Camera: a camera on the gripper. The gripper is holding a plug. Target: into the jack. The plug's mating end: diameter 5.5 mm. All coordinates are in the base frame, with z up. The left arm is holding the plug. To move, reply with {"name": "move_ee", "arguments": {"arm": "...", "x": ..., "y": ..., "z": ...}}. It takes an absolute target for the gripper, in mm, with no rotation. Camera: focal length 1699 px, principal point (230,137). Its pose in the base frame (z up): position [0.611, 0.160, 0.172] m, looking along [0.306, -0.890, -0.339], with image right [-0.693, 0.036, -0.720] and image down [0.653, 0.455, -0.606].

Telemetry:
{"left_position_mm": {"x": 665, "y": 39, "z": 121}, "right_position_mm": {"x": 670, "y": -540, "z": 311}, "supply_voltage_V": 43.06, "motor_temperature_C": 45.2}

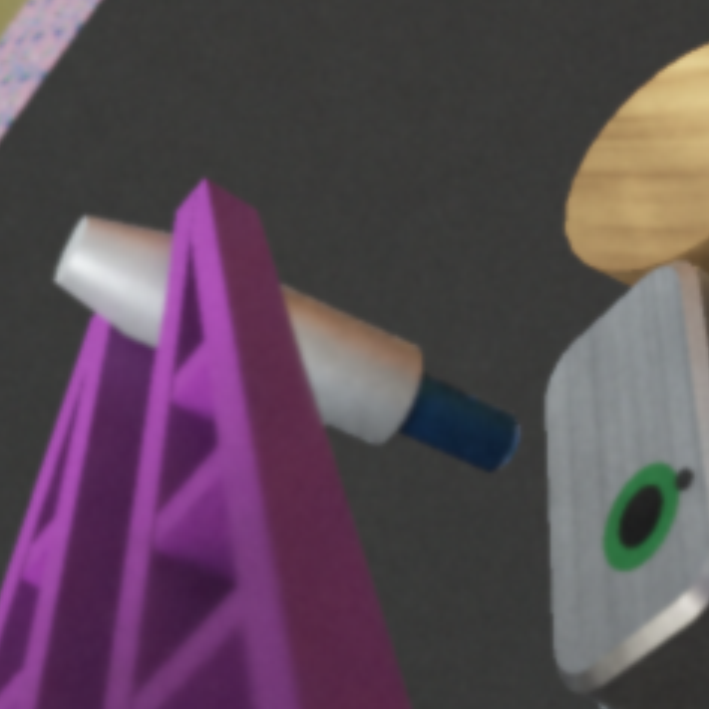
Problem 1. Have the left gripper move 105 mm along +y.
{"name": "move_ee", "arguments": {"arm": "left", "x": 665, "y": 144, "z": 121}}
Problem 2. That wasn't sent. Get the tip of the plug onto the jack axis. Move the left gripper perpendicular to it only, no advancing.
{"name": "move_ee", "arguments": {"arm": "left", "x": 664, "y": 40, "z": 121}}
